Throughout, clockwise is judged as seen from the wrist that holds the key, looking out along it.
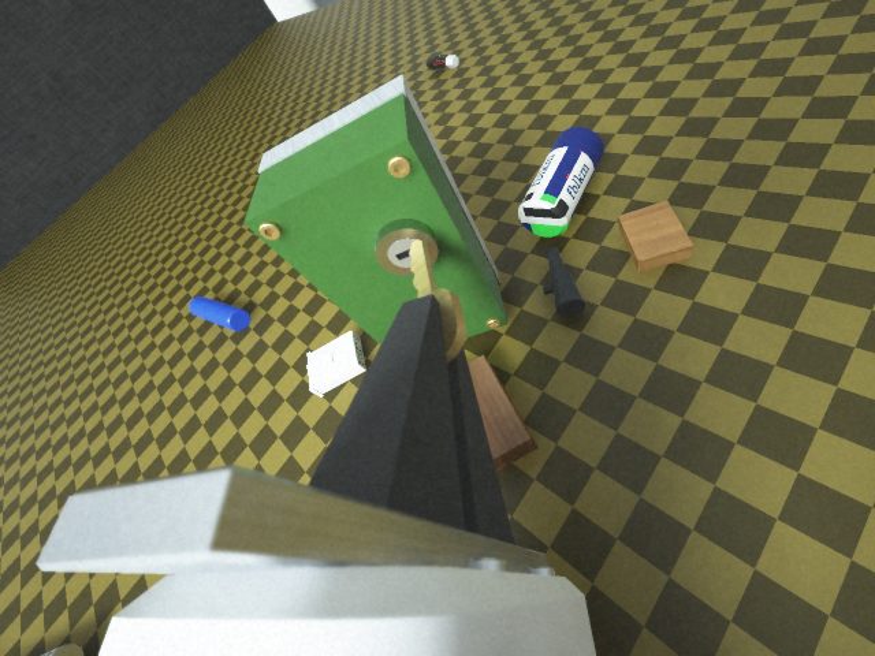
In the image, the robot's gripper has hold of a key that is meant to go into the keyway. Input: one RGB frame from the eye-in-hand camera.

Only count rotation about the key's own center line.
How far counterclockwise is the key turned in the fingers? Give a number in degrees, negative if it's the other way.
24.8
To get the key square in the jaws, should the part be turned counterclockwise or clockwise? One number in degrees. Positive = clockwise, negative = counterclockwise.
24.8
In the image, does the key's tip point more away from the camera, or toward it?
away
